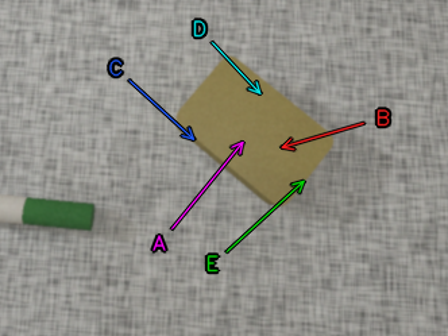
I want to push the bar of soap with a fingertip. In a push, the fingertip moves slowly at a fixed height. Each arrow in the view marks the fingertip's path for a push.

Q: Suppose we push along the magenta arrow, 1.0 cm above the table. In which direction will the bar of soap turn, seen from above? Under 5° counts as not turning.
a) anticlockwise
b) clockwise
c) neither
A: c
